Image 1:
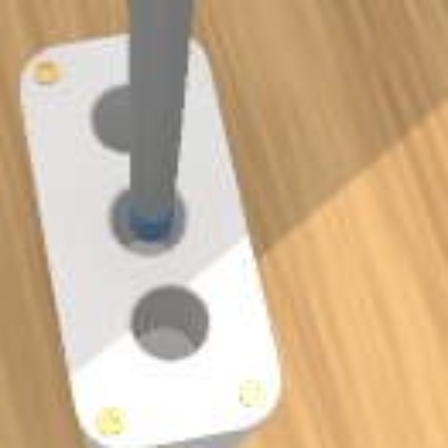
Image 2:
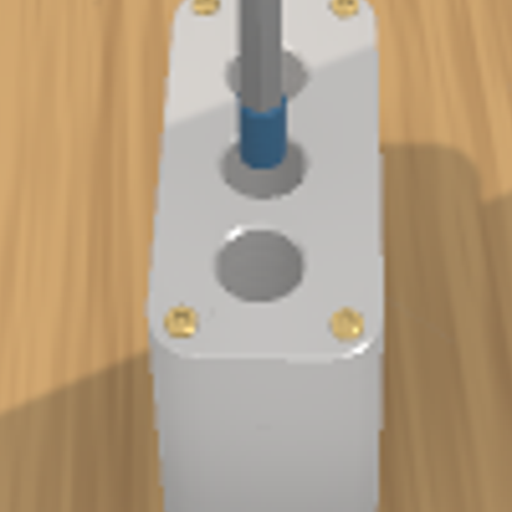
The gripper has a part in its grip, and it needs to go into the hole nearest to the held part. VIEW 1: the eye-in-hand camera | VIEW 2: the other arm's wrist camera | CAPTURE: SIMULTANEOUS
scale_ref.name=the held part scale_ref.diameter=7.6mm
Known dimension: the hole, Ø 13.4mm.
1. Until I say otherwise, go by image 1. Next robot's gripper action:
It's lined up and straight, so slide it straight in.
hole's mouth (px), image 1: (148, 217)
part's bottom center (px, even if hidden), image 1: (151, 223)
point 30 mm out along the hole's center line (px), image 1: (151, 165)
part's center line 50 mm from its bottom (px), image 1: (155, 128)
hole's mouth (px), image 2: (263, 162)
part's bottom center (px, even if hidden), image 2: (262, 155)
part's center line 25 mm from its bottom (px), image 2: (260, 48)
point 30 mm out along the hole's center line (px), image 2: (259, 32)
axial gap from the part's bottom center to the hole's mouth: 0 mm
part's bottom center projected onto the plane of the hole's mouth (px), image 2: (262, 156)
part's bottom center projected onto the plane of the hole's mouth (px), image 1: (151, 224)
